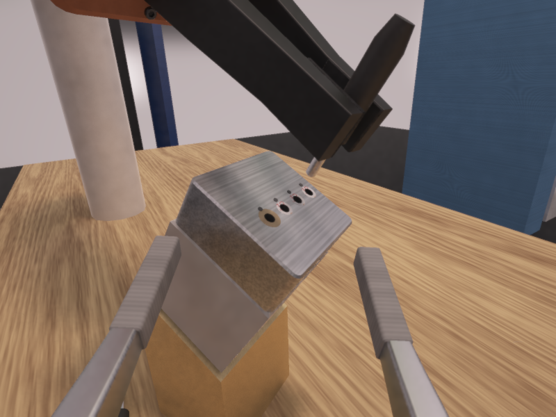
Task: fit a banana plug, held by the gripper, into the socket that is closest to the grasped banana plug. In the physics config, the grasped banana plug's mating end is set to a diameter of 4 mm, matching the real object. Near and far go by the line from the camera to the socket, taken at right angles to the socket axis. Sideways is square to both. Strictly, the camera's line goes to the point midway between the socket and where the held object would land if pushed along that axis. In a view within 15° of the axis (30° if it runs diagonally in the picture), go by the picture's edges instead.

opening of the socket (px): (284, 208)
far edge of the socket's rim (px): (286, 205)
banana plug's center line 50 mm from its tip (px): (390, 42)
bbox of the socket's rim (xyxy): [279, 204, 289, 212]
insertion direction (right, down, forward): [-0.45, 0.68, 0.58]
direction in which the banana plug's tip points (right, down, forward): [-0.40, 0.67, 0.63]
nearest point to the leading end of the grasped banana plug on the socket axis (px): (309, 170)
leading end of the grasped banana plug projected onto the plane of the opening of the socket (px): (284, 212)
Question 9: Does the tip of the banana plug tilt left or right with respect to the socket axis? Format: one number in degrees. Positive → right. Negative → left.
1.9
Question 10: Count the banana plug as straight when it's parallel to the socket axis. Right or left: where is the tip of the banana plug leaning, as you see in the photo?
right
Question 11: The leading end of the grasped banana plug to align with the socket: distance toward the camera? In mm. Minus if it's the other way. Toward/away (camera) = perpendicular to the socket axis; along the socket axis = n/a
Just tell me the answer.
-2.2
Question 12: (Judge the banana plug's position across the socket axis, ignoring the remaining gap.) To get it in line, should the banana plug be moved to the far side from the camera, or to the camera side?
To the far side from the camera, 2.2 mm.
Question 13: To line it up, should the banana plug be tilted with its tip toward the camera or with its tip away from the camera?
Tilt it 4.0° with its tip toward the camera.
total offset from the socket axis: 2.5 mm
